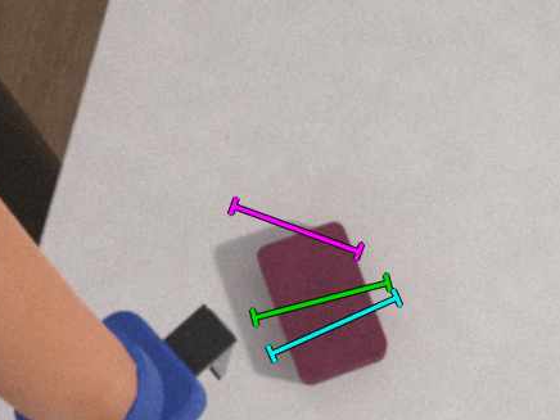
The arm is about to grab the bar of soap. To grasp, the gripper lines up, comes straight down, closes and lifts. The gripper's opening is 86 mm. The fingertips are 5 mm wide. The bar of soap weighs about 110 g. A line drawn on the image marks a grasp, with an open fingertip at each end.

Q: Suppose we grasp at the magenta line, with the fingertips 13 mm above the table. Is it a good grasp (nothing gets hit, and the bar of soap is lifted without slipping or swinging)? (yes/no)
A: no
